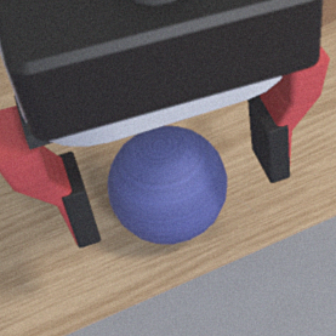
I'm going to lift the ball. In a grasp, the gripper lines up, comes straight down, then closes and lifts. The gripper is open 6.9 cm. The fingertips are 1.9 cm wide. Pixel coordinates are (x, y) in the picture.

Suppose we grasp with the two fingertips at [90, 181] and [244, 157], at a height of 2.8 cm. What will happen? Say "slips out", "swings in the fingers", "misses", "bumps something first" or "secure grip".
secure grip
